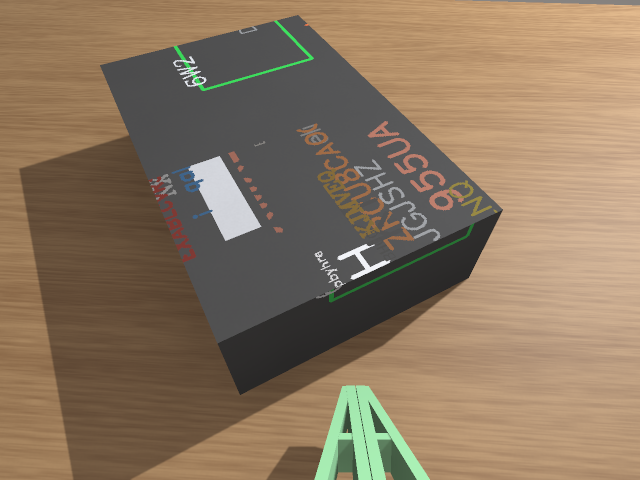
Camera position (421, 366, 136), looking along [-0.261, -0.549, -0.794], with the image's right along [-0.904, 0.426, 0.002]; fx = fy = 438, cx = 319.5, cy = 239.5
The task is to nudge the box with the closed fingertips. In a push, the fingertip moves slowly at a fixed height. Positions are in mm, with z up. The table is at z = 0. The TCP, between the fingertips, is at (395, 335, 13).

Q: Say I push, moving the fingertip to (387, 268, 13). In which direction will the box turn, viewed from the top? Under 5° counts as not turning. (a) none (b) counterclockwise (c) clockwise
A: a

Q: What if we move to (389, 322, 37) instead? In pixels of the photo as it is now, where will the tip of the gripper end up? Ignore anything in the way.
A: (359, 309)

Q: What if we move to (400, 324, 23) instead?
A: (322, 354)

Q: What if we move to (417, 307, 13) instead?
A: (247, 341)

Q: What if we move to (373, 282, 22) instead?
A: (342, 218)
